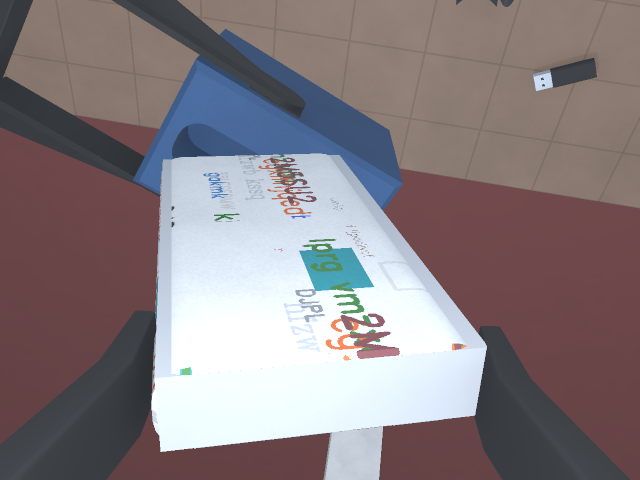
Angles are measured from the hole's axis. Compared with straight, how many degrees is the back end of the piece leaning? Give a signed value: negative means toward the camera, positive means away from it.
-6°
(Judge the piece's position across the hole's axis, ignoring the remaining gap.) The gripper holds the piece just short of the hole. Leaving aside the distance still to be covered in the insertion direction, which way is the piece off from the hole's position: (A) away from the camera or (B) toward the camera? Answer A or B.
B
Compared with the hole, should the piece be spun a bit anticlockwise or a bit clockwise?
clockwise
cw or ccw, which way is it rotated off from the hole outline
ccw
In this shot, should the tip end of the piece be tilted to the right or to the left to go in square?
It should be tilted to the right.
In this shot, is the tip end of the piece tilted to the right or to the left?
It's tilted to the left.
